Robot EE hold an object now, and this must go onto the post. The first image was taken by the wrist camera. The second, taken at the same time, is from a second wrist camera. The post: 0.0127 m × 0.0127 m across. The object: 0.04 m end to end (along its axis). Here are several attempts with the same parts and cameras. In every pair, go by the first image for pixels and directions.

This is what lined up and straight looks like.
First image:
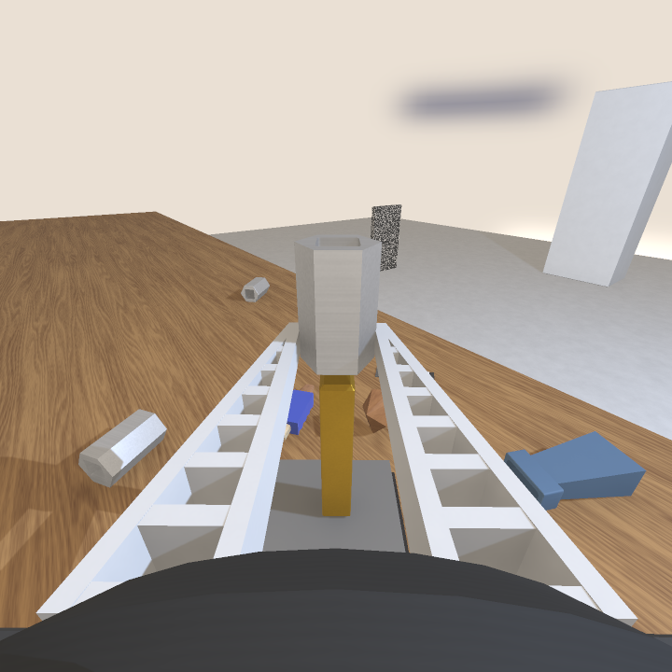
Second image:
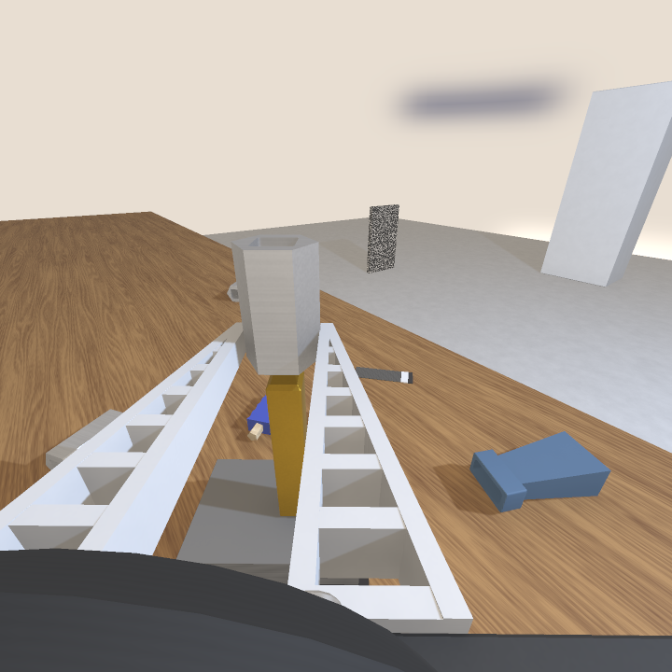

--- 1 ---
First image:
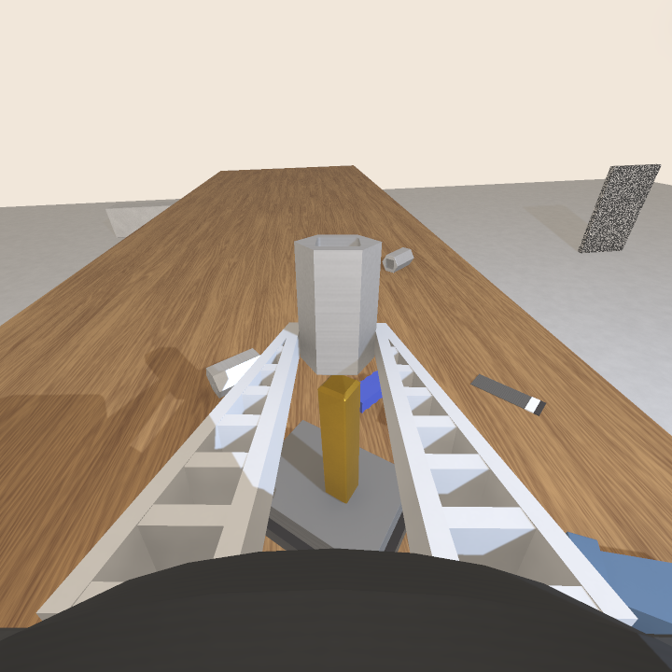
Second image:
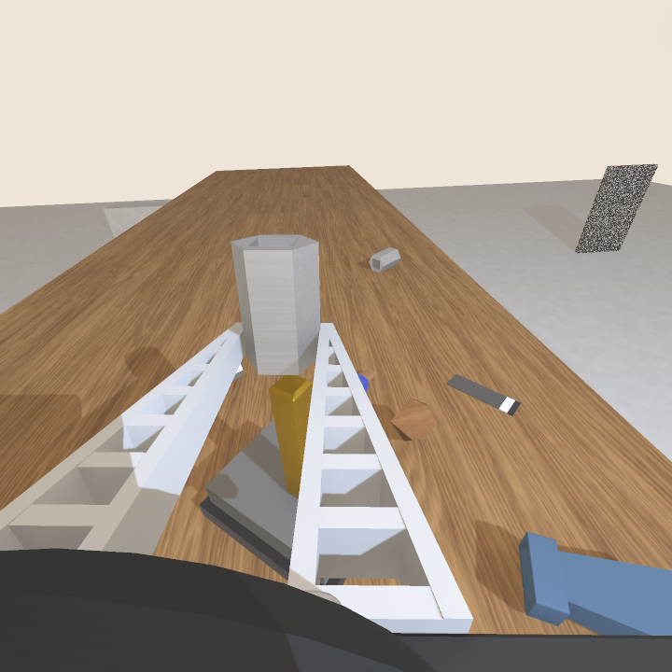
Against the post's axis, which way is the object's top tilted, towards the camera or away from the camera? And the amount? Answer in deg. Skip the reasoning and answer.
7° away

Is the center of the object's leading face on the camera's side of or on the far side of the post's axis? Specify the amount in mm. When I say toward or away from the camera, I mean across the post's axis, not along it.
3.3 mm to the camera's side

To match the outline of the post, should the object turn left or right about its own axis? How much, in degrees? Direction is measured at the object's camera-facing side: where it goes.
32° left
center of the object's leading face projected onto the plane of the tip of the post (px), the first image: (338, 388)

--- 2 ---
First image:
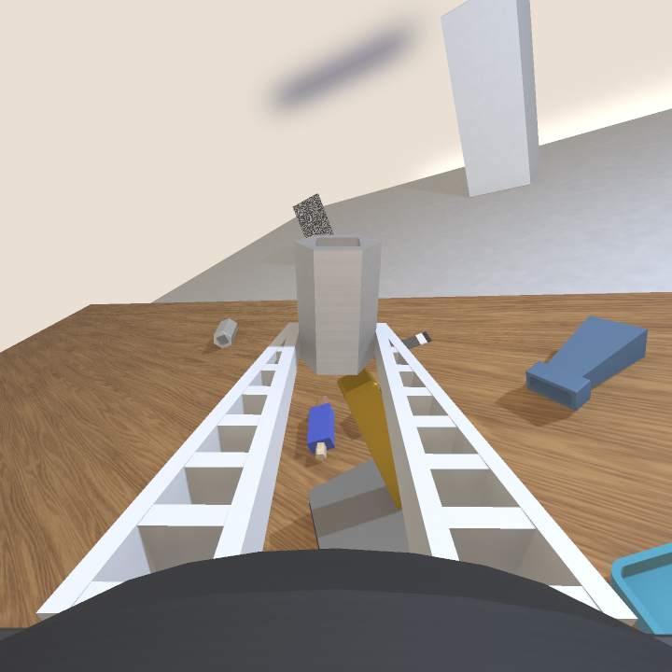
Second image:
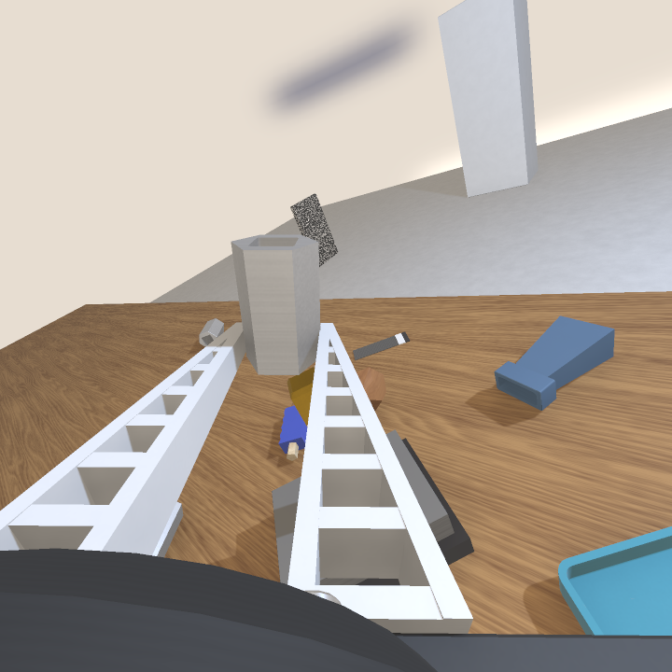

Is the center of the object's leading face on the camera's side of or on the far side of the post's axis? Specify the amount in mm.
1.9 mm to the far side

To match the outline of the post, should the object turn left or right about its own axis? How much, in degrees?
15° right
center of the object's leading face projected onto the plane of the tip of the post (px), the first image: (347, 379)
